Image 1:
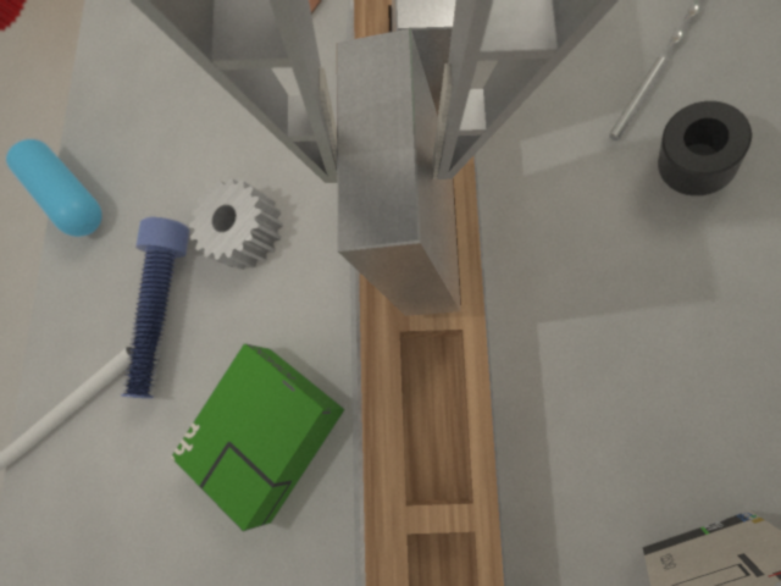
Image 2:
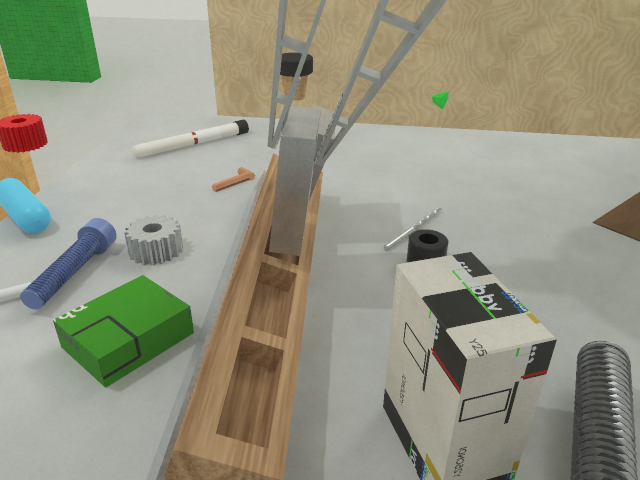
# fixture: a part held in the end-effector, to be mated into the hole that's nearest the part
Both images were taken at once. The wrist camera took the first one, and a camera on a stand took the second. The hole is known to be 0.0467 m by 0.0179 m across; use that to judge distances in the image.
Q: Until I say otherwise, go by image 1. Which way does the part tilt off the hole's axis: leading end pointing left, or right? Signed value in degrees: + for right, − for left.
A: 13

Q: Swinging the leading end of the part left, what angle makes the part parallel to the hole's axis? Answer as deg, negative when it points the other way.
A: 13

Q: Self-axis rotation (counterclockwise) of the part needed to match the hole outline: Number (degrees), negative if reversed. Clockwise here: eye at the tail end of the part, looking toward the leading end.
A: 0

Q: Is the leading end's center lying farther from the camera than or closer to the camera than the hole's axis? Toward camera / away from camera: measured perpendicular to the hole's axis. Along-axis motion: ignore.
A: closer

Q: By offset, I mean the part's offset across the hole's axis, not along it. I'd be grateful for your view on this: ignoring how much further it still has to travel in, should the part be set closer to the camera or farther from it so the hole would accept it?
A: farther
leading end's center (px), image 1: [429, 238]
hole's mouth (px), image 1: [426, 228]
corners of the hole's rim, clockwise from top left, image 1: [393, 156], [452, 154], [461, 305], [398, 307]
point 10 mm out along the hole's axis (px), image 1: [428, 216]
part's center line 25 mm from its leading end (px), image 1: [411, 204]
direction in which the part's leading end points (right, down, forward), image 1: [0.24, 0.24, 0.94]
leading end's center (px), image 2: [289, 231]
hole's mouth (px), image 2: [286, 235]
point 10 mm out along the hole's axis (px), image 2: [292, 219]
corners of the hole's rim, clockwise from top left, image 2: [275, 208], [305, 219], [298, 265], [263, 253]
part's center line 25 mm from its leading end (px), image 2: [294, 188]
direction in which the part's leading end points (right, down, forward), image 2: [-0.13, 0.85, 0.50]
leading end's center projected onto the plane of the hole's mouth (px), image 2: [286, 240]
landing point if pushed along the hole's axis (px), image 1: [428, 243]
